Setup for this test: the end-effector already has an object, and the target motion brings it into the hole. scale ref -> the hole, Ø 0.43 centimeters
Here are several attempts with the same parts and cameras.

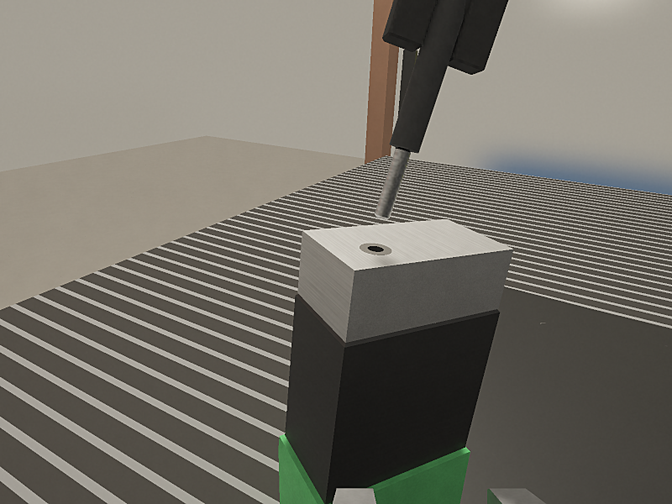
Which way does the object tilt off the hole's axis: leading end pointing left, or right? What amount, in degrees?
Left, 10 deg
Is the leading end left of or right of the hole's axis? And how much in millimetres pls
Right, 0.3 mm
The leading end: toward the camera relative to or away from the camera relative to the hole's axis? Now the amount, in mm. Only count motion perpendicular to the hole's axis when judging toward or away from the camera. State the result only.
Toward, 2.2 mm
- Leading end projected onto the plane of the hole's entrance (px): [376, 252]

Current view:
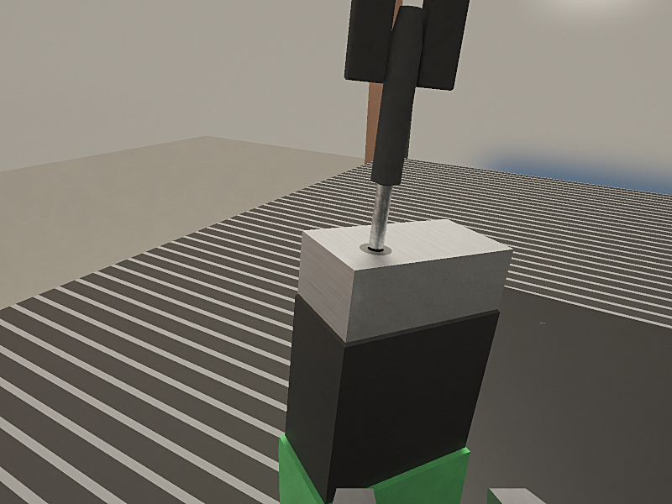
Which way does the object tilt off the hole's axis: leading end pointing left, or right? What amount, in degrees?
0 deg
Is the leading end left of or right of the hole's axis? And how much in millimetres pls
0.0 mm
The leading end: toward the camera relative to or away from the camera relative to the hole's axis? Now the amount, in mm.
0.0 mm
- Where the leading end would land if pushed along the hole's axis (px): [375, 249]
